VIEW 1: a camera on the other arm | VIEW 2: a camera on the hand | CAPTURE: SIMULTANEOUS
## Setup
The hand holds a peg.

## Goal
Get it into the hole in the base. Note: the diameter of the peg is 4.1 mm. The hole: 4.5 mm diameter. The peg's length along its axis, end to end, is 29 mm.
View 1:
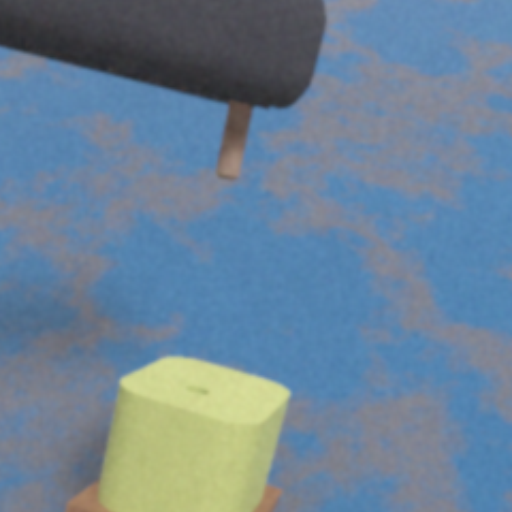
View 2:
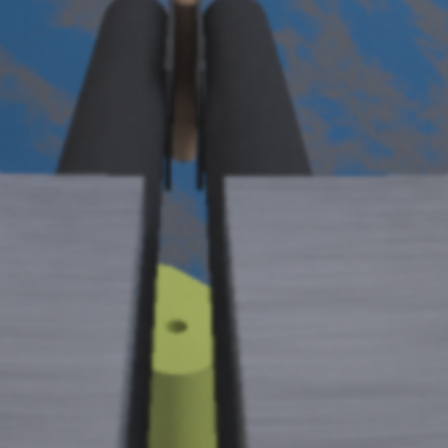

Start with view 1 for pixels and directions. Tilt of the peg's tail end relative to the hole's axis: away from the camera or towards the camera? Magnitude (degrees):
towards, 1°
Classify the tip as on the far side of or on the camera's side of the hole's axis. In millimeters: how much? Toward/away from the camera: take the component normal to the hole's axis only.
camera's side, 3.4 mm
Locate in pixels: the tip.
[226, 179]
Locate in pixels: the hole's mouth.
[197, 390]
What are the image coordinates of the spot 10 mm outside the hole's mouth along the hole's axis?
[209, 338]
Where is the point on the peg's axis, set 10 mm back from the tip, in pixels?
[239, 116]
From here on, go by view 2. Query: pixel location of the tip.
[183, 159]
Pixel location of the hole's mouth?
[175, 326]
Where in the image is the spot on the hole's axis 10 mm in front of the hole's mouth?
[176, 282]
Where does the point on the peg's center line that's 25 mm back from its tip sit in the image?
[185, 20]
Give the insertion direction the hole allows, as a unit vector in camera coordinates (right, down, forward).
[-0.01, 0.97, 0.25]
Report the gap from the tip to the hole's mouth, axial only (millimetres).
37.8 mm
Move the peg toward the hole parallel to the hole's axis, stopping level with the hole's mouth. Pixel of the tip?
[181, 340]
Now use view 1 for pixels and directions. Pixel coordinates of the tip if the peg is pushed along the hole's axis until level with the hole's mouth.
[178, 391]
